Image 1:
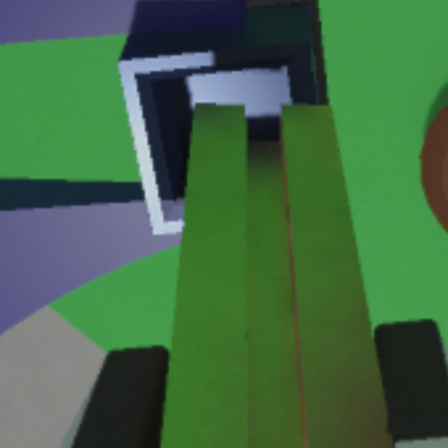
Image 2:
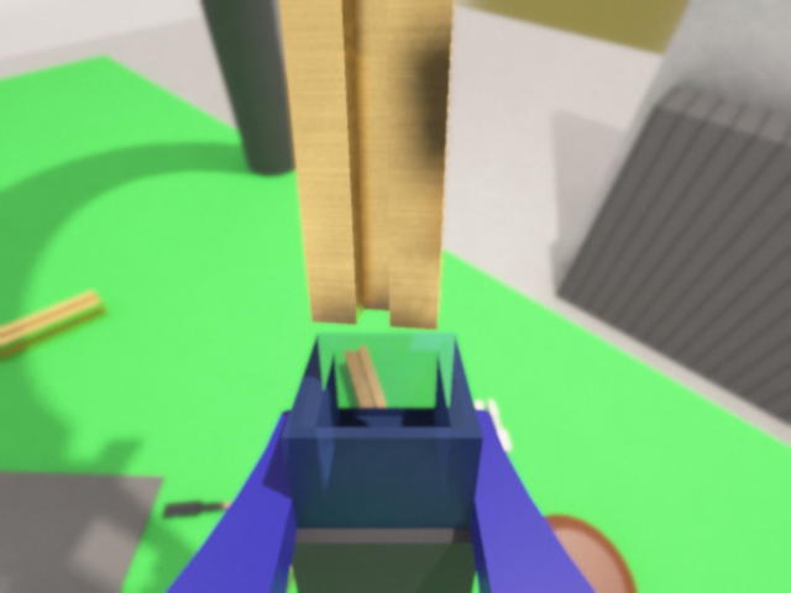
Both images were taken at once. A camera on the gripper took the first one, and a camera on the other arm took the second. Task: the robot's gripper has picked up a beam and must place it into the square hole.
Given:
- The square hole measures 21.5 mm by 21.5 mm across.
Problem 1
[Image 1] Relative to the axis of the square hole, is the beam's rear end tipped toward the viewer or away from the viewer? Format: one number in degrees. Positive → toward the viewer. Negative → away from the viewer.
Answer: 1
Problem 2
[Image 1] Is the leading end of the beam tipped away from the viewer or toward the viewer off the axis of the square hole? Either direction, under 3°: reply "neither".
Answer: neither
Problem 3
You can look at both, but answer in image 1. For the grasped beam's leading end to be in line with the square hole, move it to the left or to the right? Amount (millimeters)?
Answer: 6 mm left
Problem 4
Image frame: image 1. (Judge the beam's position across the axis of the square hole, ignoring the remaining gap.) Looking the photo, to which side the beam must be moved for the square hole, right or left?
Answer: Left
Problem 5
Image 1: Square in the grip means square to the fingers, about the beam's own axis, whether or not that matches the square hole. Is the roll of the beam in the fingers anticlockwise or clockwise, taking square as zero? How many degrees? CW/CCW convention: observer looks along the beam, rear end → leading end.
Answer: 8° clockwise
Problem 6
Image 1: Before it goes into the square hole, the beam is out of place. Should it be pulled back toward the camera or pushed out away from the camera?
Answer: Pushed out
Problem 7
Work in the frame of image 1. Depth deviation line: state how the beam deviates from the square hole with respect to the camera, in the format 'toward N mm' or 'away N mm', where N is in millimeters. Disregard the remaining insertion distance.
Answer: toward 2 mm
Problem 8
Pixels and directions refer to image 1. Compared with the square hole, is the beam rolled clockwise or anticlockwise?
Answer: Clockwise
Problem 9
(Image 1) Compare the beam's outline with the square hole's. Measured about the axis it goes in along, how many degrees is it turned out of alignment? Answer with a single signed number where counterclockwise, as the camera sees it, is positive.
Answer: -8 degrees
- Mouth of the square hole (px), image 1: [227, 142]
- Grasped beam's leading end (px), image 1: [263, 168]
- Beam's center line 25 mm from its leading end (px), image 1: [266, 242]
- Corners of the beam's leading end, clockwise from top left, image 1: [194, 103], [331, 105], [327, 228], [198, 228]
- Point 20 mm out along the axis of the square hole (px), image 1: [221, 195]
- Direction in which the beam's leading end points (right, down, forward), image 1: [-0.07, -0.56, 0.83]
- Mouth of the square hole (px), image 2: [384, 374]
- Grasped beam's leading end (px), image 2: [383, 300]
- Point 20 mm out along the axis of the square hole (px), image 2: [382, 272]
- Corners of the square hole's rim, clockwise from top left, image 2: [333, 342], [438, 342], [451, 417], [313, 417]
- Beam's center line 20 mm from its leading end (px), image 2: [381, 185]
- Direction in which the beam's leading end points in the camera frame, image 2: [0.00, 0.91, 0.41]
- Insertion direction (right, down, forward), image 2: [0.00, 0.90, 0.44]
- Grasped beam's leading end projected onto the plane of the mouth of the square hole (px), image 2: [384, 355]
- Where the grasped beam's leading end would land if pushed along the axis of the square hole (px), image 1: [265, 137]
